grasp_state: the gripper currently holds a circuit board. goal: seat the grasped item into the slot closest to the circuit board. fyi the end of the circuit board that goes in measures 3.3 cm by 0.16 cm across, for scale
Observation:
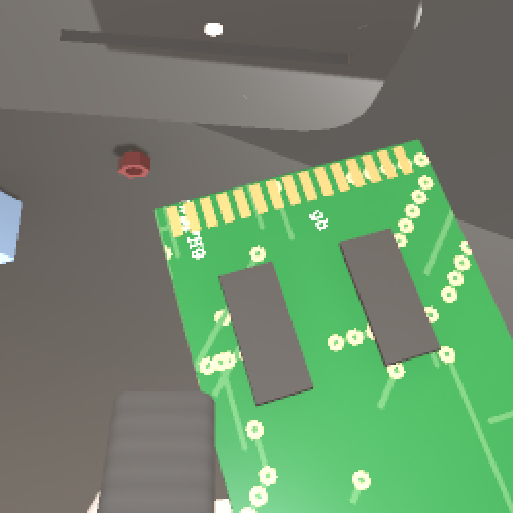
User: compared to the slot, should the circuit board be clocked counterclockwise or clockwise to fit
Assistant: clockwise
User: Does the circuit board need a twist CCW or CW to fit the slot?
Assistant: It needs an 8.6° twist CW.
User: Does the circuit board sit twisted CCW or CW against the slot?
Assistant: It sits twisted 8.6° CCW.
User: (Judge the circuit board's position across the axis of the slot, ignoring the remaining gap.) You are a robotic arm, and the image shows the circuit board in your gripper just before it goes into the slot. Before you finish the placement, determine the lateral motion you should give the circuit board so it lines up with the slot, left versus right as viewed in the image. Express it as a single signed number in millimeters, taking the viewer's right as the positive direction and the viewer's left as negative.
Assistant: -9 mm
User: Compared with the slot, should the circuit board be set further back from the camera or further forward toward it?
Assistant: Further forward
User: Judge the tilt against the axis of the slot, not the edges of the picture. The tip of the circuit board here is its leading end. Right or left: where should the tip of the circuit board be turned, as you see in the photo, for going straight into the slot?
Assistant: right
